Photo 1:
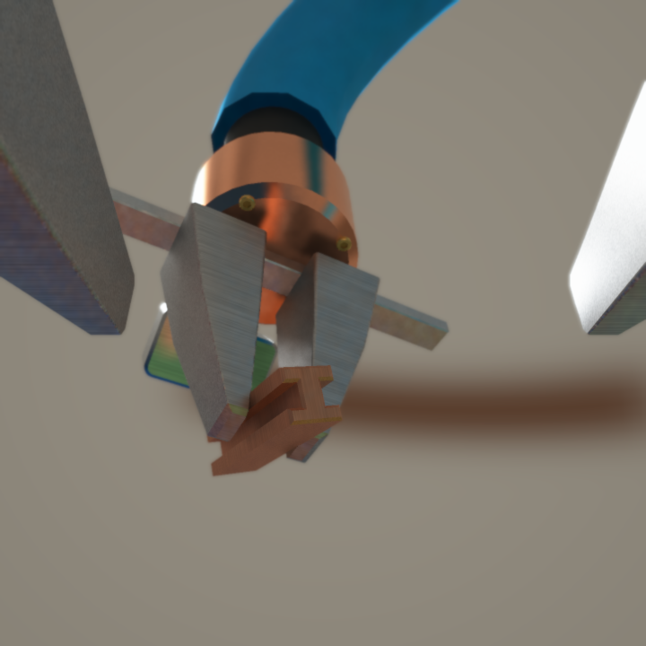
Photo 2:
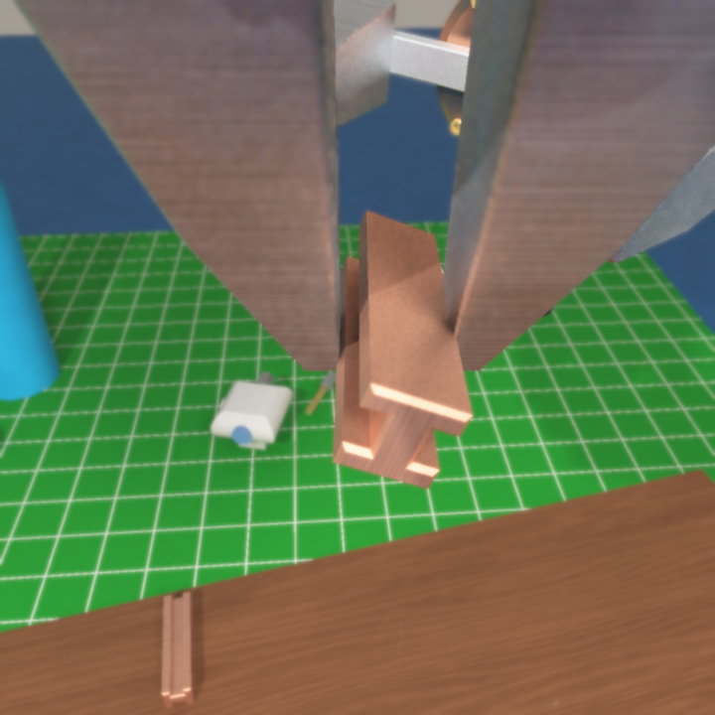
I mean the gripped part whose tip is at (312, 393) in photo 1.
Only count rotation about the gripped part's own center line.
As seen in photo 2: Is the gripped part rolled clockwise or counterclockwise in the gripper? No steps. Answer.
clockwise
